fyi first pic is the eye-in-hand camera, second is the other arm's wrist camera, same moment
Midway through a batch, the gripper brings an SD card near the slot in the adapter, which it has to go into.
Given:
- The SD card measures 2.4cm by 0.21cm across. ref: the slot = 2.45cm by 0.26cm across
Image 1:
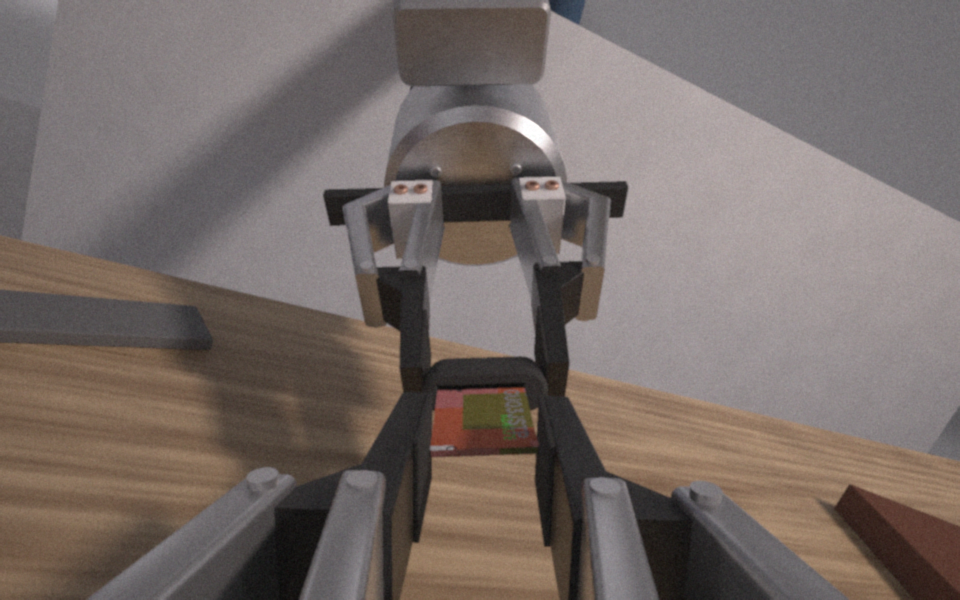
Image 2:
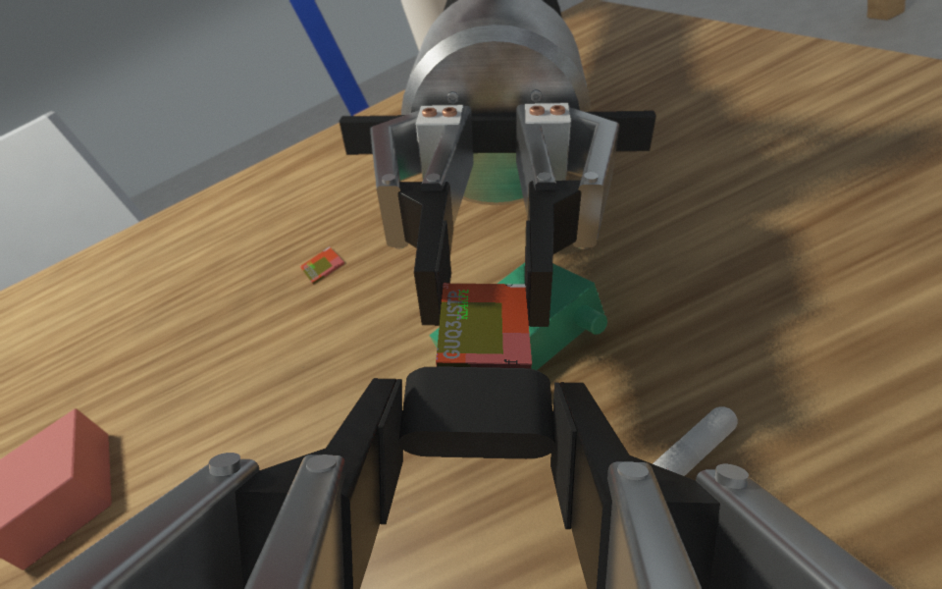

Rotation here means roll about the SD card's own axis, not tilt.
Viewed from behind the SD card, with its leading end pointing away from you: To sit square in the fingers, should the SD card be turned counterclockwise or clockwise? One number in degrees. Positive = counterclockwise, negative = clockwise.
-3
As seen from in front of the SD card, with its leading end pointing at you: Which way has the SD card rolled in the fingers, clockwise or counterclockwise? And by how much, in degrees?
clockwise, 3°
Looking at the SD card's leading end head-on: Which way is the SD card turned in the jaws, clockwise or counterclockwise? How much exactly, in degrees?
clockwise, 3°
